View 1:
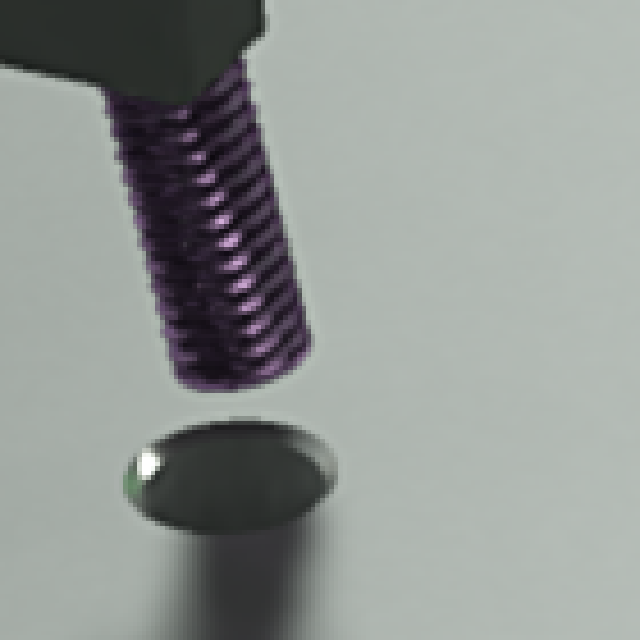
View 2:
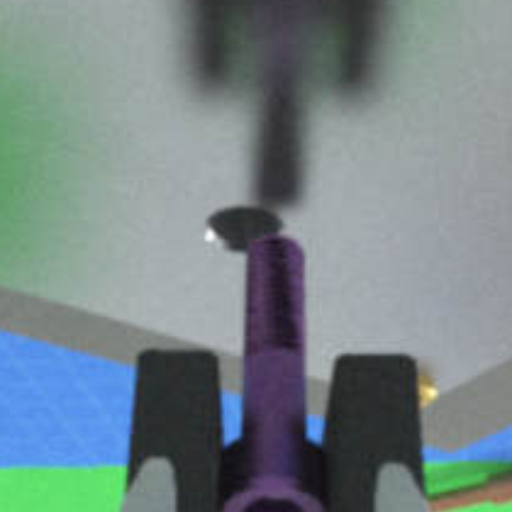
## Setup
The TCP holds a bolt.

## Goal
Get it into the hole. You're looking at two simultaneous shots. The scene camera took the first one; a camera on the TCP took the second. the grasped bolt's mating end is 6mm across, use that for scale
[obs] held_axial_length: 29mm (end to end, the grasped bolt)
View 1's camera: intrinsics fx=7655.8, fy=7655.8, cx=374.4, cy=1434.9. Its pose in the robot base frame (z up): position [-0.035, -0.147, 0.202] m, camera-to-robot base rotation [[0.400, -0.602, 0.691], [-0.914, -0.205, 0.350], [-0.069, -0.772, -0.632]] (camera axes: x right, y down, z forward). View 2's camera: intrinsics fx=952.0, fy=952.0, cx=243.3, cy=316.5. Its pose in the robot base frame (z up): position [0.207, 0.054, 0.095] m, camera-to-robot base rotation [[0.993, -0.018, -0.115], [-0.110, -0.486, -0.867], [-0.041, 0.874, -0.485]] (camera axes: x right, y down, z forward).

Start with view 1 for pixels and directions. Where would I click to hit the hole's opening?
(231, 476)
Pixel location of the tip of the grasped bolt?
(243, 361)
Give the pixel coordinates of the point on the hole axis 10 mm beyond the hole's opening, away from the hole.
(210, 257)
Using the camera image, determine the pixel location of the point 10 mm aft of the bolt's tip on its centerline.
(186, 133)
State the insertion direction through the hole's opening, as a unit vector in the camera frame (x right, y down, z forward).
[0.07, 0.77, 0.63]
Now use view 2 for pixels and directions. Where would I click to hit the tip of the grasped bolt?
(275, 253)
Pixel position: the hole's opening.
(245, 230)
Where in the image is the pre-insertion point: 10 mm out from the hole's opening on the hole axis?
(241, 314)
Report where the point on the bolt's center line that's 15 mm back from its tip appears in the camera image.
(274, 373)
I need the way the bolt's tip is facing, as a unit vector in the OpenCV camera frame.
[0.03, -0.77, 0.63]
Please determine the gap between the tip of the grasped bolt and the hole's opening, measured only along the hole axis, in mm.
3.3
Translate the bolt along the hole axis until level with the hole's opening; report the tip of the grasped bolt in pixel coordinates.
(276, 226)
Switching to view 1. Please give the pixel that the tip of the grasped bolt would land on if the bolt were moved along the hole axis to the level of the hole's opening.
(250, 431)
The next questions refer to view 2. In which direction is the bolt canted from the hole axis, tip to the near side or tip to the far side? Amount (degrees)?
10° to the far side
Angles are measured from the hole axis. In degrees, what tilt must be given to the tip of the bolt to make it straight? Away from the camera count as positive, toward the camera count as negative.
-10°
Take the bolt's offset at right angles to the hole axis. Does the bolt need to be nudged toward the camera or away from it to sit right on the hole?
Away from it
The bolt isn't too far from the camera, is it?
No, it isn't.
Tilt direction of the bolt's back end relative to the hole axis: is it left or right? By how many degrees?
1° right
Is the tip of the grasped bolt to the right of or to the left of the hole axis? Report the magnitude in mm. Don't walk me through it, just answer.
3.2 mm right
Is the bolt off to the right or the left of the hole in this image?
The right
